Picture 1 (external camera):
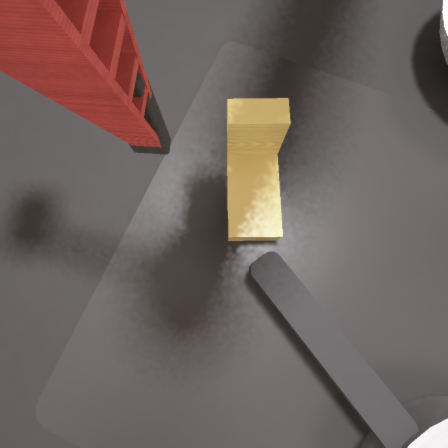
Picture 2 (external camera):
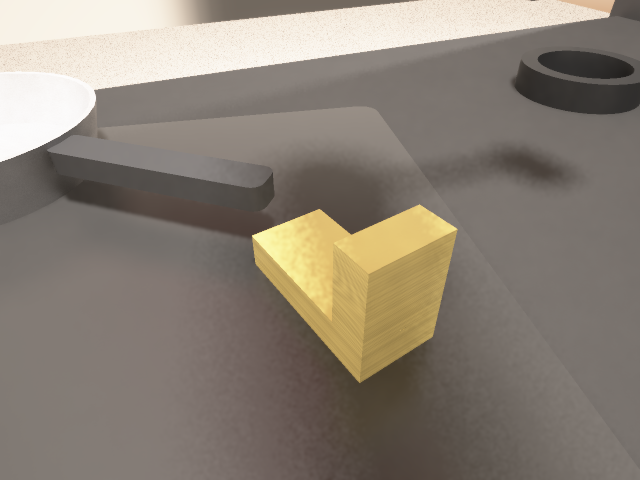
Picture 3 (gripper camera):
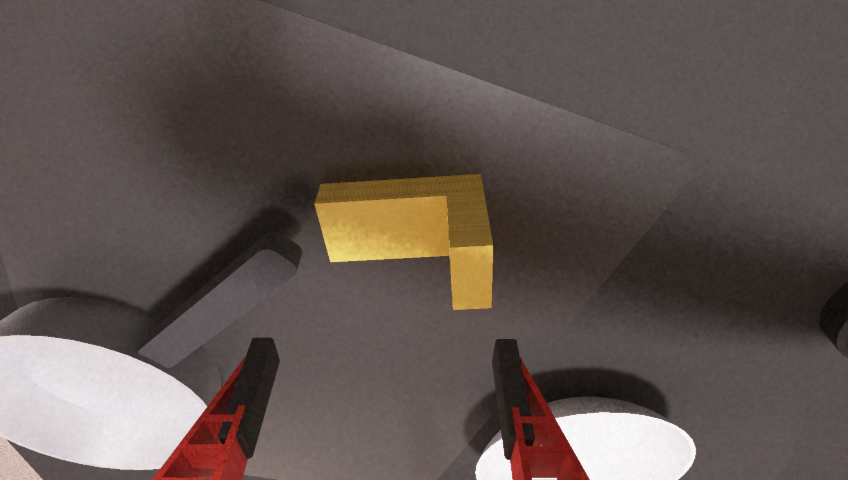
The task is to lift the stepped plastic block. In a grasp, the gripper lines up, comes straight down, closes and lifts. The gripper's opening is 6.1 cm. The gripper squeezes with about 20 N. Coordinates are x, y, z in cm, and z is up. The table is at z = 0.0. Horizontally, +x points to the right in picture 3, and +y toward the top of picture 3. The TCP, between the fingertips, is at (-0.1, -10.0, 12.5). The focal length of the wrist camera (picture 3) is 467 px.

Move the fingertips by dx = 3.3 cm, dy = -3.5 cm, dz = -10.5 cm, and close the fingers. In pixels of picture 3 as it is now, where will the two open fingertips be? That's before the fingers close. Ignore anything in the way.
(406, 221) and (528, 222)

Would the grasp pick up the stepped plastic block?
Yes.

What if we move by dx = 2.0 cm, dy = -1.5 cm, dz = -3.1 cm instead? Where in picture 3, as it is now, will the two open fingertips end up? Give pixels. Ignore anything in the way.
(363, 302) and (535, 304)

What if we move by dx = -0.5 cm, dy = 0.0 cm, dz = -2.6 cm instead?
(282, 282) and (469, 284)

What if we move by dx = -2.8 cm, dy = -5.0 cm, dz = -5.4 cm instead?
(265, 319) and (404, 319)

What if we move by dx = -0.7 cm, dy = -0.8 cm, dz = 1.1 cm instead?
(248, 401) and (470, 403)

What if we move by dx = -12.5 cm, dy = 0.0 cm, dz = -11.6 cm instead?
(72, 148) and (201, 149)

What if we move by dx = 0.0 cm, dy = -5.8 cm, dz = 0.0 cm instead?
(309, 447) and (478, 448)

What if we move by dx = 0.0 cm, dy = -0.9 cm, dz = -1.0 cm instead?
(291, 339) and (487, 340)

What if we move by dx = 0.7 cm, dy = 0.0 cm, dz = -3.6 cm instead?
(323, 262) and (502, 263)
